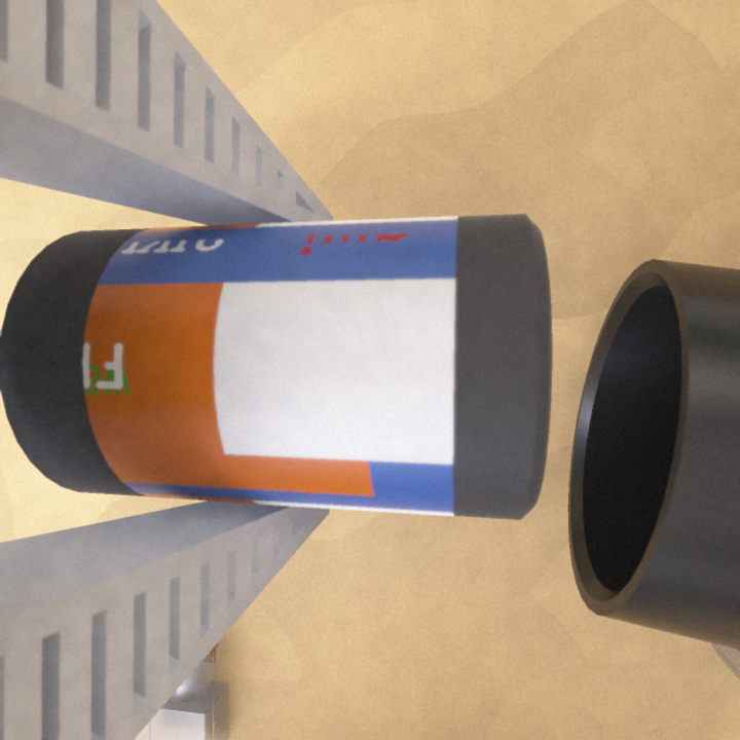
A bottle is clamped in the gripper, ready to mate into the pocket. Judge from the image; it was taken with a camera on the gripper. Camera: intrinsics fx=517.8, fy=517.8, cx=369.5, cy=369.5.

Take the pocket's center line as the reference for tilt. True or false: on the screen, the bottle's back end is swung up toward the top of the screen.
False

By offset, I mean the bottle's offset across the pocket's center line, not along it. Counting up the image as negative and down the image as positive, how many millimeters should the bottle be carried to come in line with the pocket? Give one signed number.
+9 mm

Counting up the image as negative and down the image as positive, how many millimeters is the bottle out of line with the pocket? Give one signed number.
-9 mm

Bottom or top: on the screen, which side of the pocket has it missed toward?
top

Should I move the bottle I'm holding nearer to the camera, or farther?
I should move it farther.

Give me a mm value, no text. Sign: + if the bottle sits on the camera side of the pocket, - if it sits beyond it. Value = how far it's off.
5

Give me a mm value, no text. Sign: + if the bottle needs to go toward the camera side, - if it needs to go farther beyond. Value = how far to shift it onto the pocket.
-5
